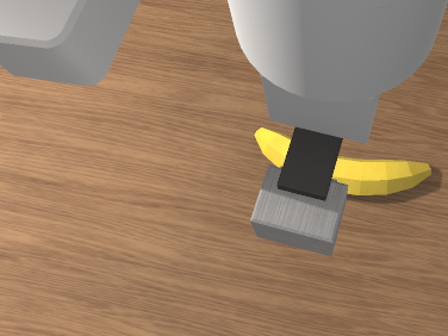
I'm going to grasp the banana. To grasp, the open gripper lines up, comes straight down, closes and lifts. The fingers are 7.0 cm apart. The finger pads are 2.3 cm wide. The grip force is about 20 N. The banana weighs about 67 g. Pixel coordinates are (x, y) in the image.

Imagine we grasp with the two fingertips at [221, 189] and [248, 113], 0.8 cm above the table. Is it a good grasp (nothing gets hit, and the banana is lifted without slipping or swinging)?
No
